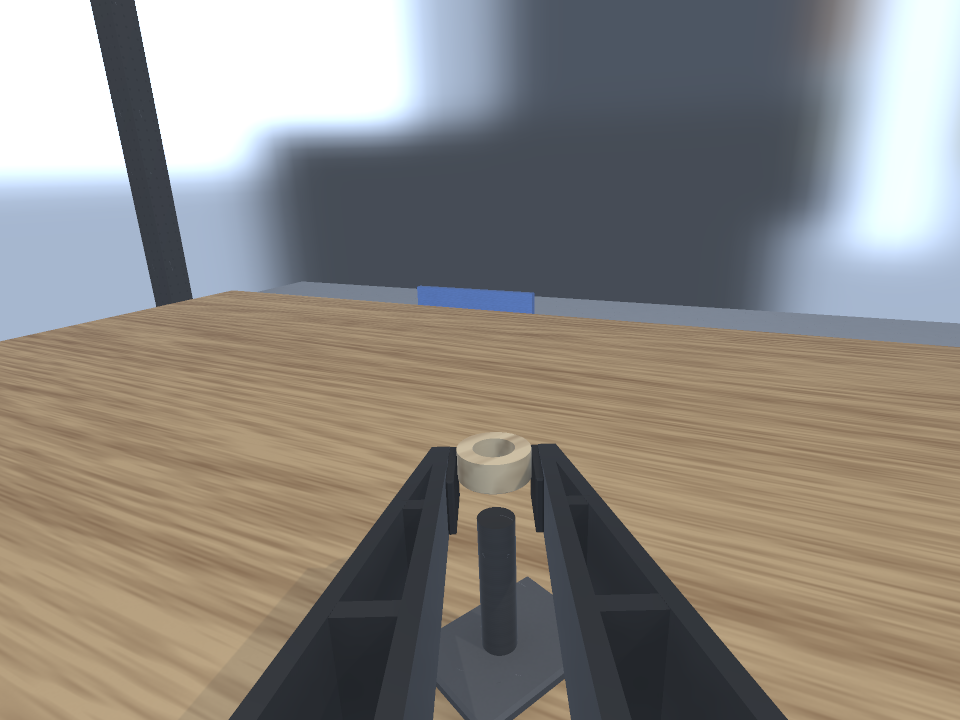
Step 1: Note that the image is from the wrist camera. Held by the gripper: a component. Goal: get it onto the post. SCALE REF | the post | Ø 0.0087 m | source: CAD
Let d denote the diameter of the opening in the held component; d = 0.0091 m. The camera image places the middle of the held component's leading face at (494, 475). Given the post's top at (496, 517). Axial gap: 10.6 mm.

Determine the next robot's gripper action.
It's lined up and straight, so slide it straight on.
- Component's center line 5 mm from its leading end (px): (493, 455)
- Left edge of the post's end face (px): (476, 518)
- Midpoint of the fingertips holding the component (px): (494, 470)
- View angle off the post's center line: 57°
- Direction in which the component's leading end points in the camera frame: [0.03, 0.95, 0.30]
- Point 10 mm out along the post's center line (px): (494, 477)
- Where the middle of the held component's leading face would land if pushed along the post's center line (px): (495, 518)
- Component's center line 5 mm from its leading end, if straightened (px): (494, 455)
